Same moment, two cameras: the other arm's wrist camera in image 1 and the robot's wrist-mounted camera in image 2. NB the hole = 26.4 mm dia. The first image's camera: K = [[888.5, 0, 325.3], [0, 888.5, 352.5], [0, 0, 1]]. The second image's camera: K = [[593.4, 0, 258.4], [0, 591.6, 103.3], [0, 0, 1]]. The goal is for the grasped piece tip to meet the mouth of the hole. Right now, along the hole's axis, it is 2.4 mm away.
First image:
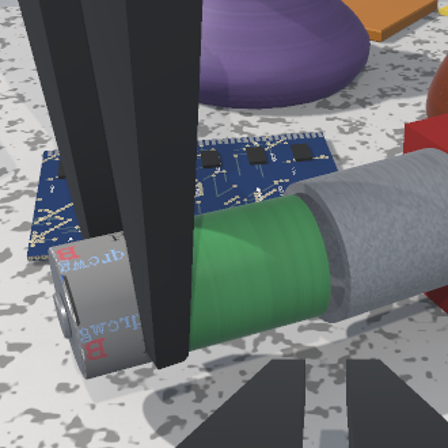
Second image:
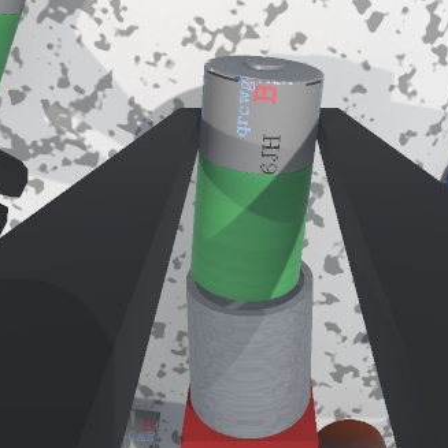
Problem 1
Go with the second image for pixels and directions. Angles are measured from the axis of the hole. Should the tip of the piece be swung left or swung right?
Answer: It should be swung right.
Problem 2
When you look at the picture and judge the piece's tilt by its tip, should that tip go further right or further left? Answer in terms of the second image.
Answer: The tip should go further right.
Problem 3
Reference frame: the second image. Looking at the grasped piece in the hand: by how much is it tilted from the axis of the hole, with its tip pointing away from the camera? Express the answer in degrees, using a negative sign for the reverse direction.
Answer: 0
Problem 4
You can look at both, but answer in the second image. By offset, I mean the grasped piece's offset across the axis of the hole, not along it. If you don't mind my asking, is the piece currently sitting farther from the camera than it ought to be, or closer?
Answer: closer
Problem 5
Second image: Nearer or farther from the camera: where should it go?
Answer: farther
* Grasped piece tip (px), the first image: (305, 255)
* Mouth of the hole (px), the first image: (313, 254)
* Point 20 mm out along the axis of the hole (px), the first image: (227, 279)
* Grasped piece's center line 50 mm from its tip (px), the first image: (66, 314)
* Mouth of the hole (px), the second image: (249, 277)
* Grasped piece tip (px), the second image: (244, 270)
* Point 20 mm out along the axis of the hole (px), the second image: (249, 201)
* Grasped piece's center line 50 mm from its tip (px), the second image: (264, 67)
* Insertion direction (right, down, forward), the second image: [0.00, 0.96, 0.28]
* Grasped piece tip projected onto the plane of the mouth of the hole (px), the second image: (244, 279)
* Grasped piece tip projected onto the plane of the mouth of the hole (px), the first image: (315, 252)
